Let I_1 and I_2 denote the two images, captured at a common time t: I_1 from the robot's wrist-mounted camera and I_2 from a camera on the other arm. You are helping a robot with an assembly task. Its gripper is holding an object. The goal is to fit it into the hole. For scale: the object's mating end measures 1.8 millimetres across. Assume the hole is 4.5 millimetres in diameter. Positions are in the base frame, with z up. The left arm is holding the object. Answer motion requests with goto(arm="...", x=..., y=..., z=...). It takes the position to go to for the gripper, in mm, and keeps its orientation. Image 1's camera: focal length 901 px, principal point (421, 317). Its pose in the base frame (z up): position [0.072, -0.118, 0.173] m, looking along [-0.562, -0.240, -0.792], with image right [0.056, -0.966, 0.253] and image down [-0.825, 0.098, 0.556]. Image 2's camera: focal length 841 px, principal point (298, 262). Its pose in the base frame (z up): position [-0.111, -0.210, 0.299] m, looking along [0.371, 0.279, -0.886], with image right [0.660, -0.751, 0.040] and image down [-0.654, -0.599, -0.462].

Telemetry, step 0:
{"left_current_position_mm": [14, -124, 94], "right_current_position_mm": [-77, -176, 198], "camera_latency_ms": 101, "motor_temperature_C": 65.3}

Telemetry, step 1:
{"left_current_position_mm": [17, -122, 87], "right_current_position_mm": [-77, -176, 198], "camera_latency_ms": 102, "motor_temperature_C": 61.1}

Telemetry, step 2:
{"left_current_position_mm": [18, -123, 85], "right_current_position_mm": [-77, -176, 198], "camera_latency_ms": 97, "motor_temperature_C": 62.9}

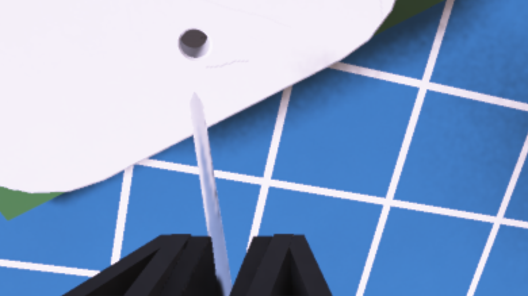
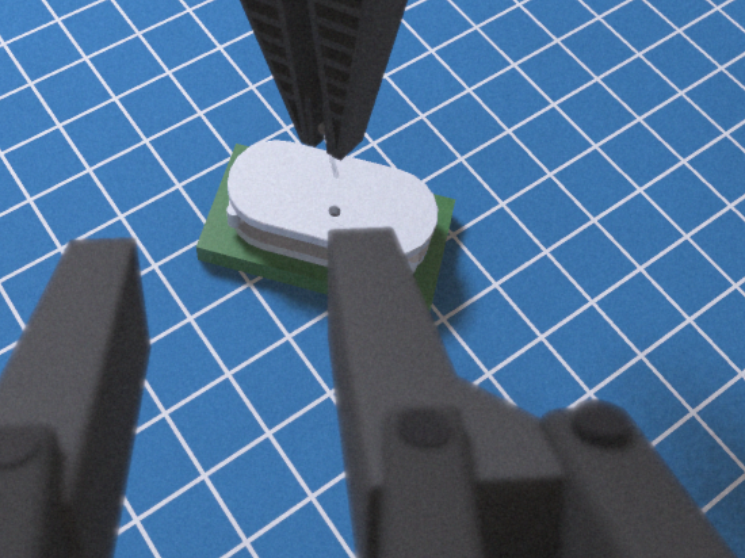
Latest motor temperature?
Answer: 62.9 C
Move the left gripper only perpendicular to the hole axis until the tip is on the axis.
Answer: goto(arm="left", x=18, y=-124, z=85)
